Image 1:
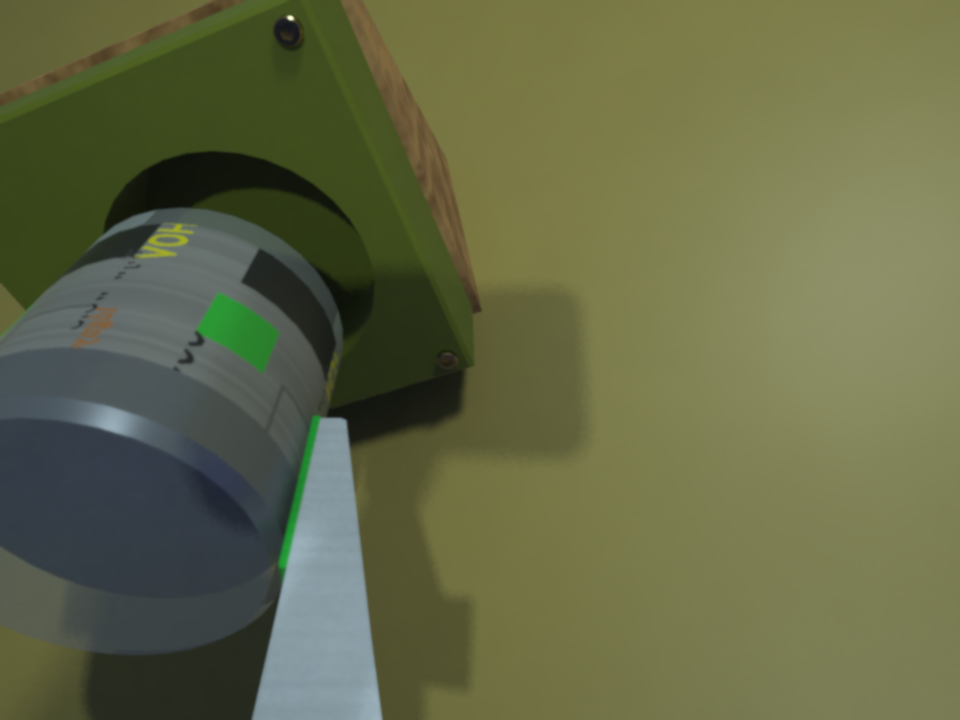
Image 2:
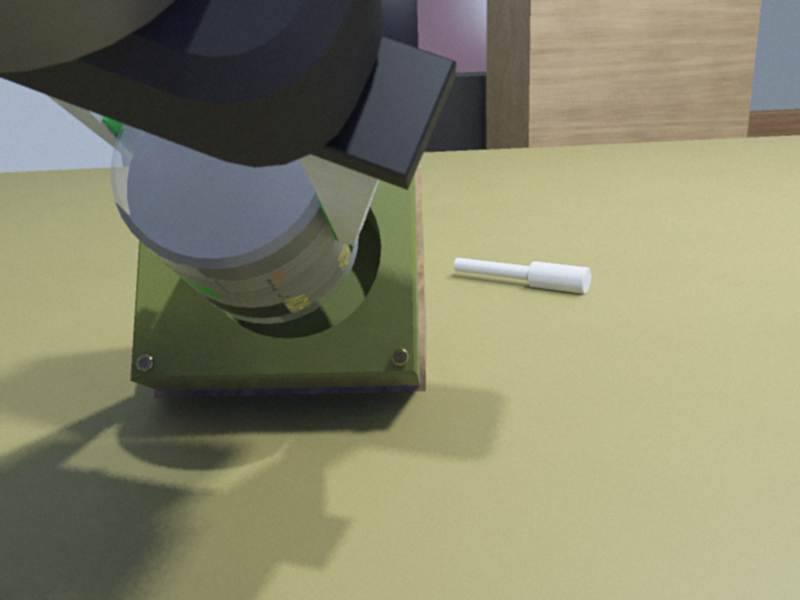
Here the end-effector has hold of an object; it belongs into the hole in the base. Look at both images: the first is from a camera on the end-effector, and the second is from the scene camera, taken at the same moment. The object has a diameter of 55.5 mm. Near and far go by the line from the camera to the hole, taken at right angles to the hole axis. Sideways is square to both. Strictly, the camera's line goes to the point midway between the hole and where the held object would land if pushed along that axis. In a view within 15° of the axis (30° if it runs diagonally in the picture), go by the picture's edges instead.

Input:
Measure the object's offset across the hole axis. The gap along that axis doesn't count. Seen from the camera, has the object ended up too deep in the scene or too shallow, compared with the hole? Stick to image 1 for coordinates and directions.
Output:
Too deep
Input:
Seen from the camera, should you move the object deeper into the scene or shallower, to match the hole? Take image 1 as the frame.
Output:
Shallower
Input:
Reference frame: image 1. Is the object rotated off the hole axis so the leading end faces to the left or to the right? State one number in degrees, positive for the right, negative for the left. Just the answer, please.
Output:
+1
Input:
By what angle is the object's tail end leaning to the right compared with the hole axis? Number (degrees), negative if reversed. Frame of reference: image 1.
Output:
-1
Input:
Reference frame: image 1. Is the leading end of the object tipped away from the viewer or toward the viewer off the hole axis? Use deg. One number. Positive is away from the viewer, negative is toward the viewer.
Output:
+1
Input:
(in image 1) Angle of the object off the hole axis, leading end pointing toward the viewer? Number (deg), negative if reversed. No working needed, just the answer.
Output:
-1
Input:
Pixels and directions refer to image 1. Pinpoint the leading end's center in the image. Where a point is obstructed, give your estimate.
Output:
(216, 324)
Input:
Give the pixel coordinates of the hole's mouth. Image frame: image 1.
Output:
(241, 280)
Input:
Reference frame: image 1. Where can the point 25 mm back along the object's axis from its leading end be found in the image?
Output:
(176, 395)
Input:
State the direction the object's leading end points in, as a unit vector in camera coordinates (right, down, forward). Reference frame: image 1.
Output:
[-0.02, -0.58, 0.81]
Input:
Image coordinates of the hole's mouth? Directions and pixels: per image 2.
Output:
(291, 249)
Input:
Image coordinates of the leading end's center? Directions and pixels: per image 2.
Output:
(272, 240)
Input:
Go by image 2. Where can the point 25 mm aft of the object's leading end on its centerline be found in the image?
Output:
(254, 212)
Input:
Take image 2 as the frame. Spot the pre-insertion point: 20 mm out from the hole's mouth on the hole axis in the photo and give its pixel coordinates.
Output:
(279, 230)
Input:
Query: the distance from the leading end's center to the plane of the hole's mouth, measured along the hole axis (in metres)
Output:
0.0146
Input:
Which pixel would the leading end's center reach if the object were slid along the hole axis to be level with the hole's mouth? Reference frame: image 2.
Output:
(281, 253)
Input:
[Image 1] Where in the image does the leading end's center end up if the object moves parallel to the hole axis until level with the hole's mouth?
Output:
(233, 289)
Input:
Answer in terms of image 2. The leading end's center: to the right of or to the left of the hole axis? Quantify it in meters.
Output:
0.0031 m left
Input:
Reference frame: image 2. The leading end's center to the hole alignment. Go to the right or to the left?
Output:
Right
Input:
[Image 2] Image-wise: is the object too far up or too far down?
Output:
Too far down
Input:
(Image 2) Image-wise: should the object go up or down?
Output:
Up
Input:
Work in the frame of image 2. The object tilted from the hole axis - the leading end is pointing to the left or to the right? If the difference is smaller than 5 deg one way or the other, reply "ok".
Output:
ok
